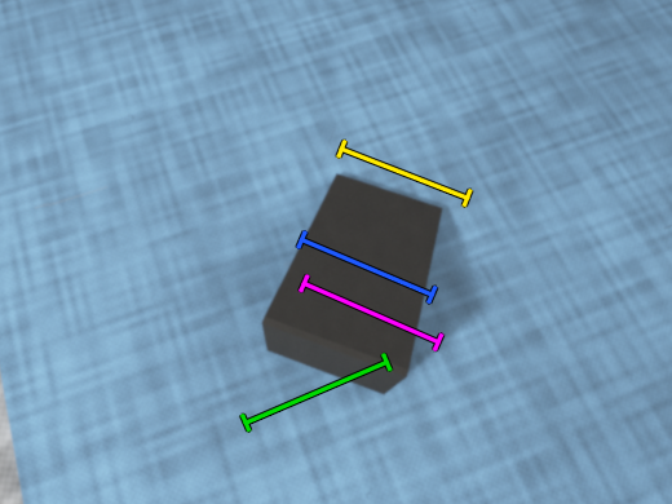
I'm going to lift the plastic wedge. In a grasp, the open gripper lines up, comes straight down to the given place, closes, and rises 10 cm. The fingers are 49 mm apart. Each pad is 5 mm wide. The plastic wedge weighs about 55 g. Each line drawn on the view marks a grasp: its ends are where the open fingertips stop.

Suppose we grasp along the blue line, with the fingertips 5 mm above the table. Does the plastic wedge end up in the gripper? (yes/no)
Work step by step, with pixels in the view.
Open fingertips: (301, 239) and (431, 294)
Way in: clear.
The fingers overlap it by 16 mm from their tips.
Width at the pads: 41 mm
Once gripped, the pads press on it head-on.
Weight: about 55 g
Center of mass: (353, 292), 13 mm horizontally from the middle of where it's gripped
The pads can hold that.
Answer: yes
